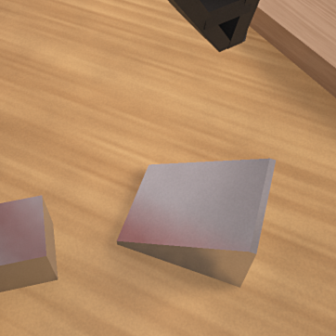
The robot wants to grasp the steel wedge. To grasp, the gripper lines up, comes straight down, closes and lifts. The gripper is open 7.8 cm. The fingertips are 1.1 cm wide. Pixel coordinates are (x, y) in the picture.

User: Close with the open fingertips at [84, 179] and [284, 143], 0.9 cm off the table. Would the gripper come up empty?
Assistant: Yes.
